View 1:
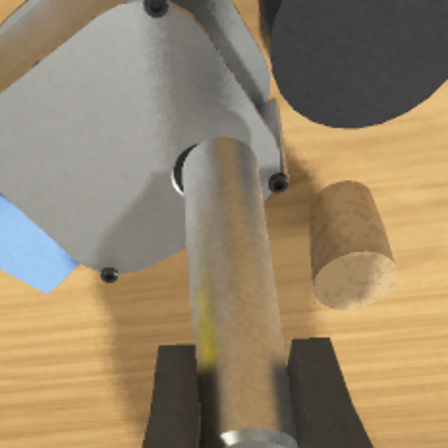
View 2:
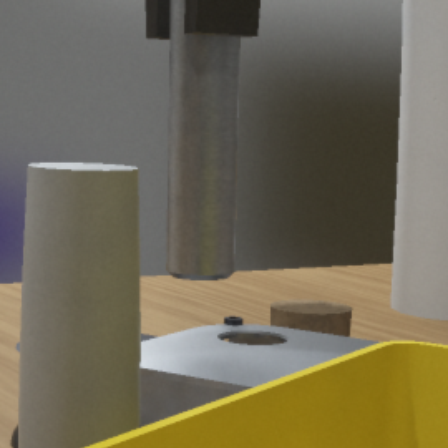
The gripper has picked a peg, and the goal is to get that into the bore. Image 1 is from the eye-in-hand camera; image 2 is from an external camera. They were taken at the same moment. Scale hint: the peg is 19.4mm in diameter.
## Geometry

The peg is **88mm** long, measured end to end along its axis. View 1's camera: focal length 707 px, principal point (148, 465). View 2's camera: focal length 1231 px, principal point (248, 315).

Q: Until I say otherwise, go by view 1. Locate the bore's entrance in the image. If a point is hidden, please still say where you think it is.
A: (207, 173)
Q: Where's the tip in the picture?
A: (219, 166)
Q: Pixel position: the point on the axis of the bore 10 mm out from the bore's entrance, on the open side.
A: (208, 197)
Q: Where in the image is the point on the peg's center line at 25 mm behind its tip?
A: (226, 235)
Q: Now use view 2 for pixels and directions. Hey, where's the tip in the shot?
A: (200, 276)
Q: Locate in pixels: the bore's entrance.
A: (253, 337)
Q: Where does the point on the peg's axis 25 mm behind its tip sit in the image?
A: (202, 188)
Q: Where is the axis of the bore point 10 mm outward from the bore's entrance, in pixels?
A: (254, 303)
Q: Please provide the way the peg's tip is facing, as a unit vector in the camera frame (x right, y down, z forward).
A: [-0.03, 0.99, 0.16]
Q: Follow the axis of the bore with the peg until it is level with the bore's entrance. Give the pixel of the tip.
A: (198, 339)
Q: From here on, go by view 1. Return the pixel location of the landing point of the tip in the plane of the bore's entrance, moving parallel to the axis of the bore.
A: (216, 121)
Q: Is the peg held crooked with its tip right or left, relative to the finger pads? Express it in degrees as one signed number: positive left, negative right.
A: 0
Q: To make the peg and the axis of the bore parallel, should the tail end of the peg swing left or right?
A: left
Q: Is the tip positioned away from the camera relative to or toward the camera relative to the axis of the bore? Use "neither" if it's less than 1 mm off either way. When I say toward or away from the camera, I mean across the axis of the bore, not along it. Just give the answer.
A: toward
